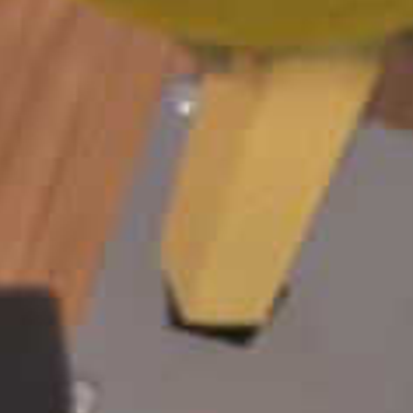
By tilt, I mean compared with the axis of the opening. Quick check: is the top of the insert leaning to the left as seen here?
No.
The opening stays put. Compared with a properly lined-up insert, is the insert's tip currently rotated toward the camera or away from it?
The tip is rotated 4° away from the camera.
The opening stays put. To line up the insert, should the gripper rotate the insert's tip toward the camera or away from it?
Rotate the tip 4° toward the camera.
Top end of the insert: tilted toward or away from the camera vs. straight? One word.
toward
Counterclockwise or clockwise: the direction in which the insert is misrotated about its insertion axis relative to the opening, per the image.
counterclockwise
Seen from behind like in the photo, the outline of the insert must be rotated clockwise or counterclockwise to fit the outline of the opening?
clockwise
